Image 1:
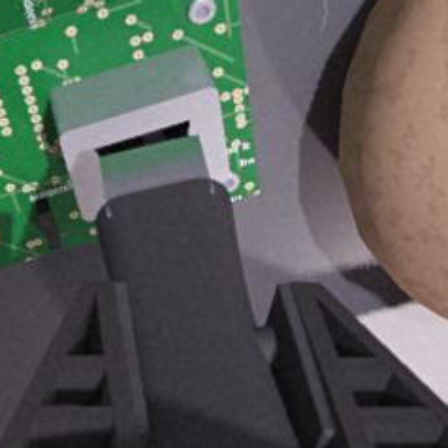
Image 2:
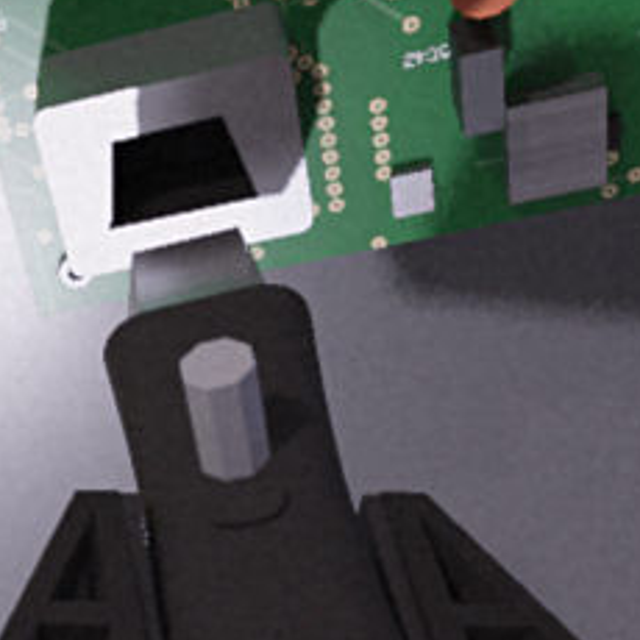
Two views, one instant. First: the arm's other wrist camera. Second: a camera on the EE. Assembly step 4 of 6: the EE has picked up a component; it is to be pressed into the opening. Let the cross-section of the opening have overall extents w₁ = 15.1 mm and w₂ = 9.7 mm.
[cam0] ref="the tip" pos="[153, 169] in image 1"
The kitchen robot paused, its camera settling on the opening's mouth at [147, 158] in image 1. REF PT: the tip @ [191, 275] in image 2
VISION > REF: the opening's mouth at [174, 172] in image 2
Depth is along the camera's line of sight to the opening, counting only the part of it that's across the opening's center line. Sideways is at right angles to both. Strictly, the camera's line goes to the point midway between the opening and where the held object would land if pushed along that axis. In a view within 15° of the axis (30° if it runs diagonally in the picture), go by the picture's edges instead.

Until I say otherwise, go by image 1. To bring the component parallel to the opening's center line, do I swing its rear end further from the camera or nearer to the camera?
further

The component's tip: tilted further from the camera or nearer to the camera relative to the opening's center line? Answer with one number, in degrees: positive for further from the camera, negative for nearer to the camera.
+3.8

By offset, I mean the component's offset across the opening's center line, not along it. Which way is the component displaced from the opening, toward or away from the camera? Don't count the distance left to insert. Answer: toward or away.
toward

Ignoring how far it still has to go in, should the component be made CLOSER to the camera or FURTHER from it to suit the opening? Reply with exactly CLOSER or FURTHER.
FURTHER

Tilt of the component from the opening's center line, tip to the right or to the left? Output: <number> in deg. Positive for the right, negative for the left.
+4.3
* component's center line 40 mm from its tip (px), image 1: [195, 372]
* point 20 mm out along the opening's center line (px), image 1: [176, 244]
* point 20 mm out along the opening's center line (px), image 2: [182, 285]
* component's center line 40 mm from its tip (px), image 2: [260, 574]
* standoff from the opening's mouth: 9.6 mm
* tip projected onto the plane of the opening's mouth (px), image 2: [187, 222]
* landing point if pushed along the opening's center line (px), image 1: [139, 129]

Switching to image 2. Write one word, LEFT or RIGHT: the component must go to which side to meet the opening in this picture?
LEFT

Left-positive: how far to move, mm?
0.8 mm
